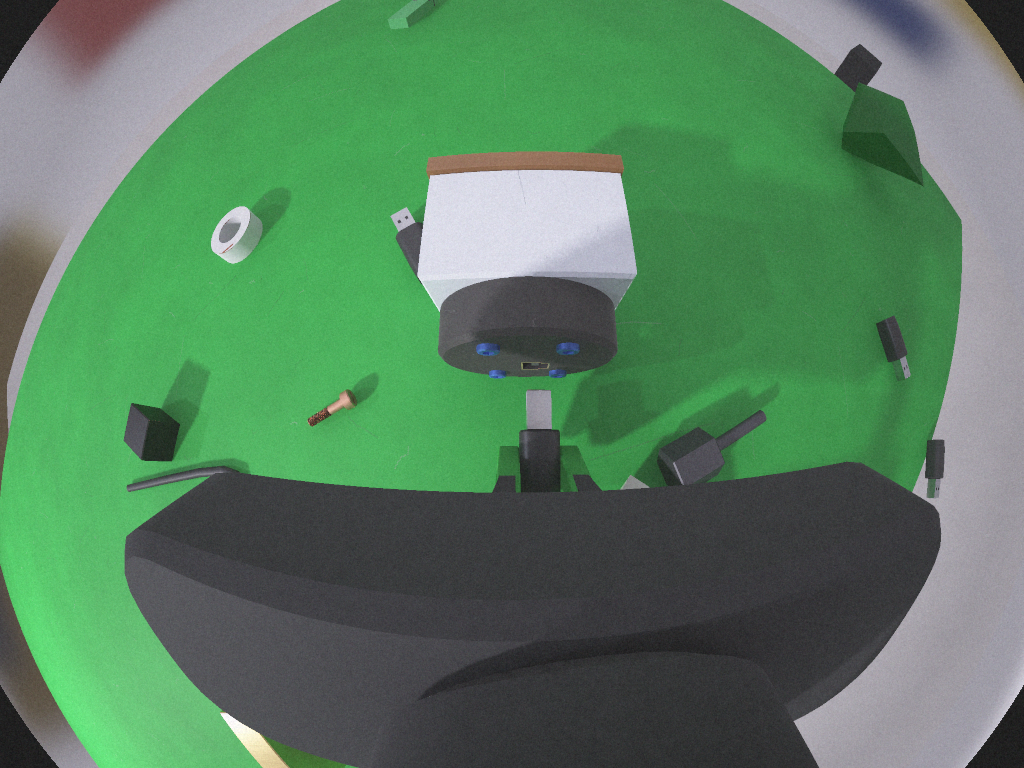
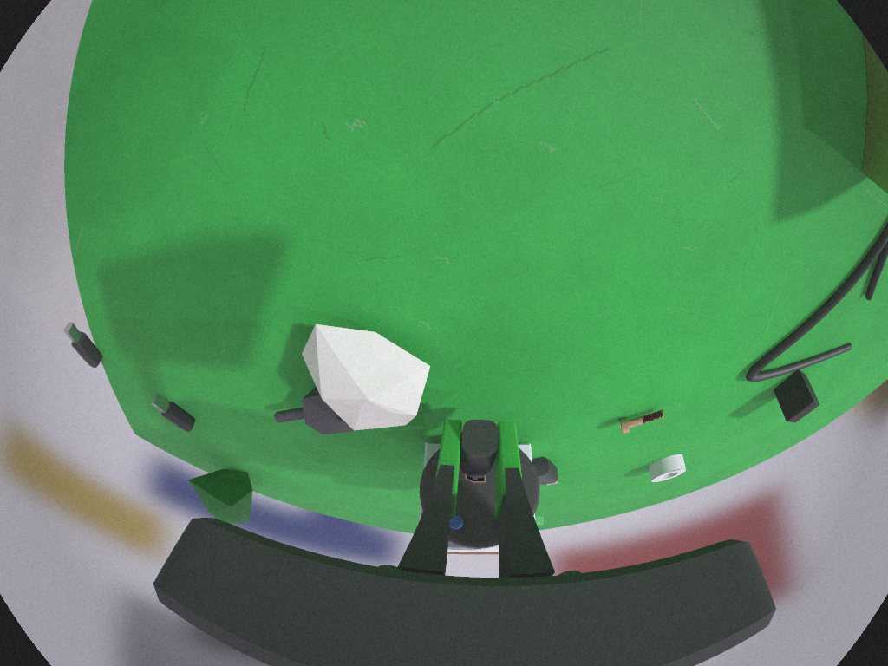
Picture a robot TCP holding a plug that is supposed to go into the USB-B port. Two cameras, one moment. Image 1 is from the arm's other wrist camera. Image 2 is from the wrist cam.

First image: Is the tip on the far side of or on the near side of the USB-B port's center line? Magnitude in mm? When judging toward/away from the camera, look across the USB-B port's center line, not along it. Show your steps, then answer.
The first image: tip at (538, 391), USB-B port at (535, 365)
The second image: tip at (474, 468), USB-B port at (475, 472)
Let g be the gap along the axis, d the offset away from the first image's camera, and s the offset to the right in the first image
s ≈ 0.9 mm
In the first image it looks 7.9 mm out along the axis: 0.98 g + 0.22 d = 7.9
In the second image it looks 1.4 mm out along the axis: 0.29 g + 0.94 d - 0.21 s = 1.4
Solving: g = 8.3 mm, d = -0.9 mm
So: 0.9 mm to the near side
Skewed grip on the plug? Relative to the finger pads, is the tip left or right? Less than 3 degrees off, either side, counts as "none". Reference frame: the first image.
none
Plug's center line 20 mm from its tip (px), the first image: (539, 456)
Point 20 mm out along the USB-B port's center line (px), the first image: (535, 429)
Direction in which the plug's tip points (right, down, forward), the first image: [-0.01, -0.98, 0.17]
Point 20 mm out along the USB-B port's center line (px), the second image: (478, 457)
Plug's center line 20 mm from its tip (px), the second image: (477, 452)
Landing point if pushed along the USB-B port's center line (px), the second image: (473, 474)
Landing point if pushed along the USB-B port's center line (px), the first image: (538, 365)
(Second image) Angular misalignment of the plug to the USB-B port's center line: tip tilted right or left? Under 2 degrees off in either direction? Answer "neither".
neither
